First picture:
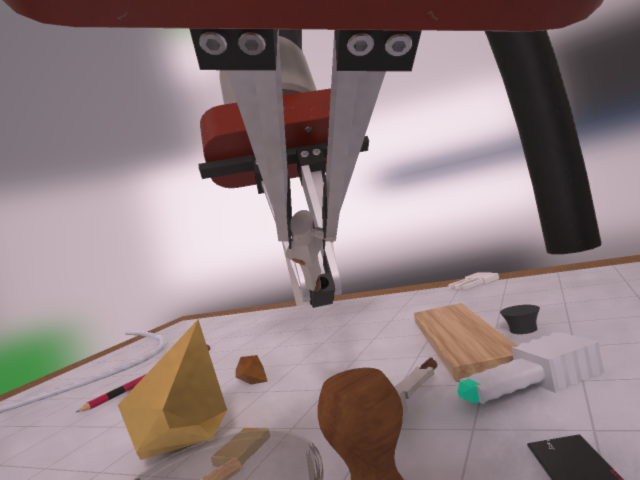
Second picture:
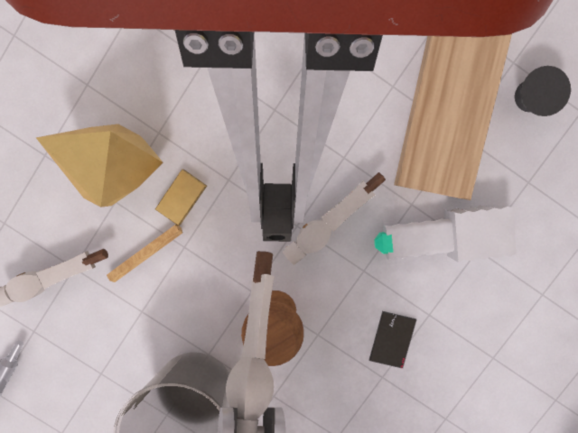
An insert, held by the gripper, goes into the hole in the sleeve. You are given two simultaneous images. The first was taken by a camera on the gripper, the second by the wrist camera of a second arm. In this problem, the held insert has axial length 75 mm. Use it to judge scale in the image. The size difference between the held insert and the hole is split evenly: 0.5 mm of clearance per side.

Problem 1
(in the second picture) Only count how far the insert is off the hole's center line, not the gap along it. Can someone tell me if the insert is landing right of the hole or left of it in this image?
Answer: It's landing left of it.
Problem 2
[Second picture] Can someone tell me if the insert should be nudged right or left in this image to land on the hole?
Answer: It should be nudged right.
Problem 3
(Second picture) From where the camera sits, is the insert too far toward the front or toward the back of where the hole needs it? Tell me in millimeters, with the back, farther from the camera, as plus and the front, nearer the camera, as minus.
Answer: +3.3 mm
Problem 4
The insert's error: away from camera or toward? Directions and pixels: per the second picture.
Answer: Away from the camera.
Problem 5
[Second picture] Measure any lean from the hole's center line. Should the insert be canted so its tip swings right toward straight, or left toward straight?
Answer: Left
